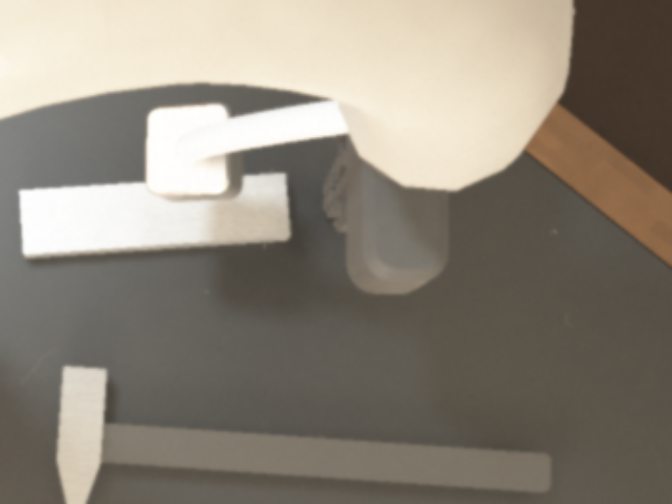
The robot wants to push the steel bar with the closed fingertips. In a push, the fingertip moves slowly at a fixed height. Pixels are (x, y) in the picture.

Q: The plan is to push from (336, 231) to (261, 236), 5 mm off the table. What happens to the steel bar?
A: It slides along with almost no turn.
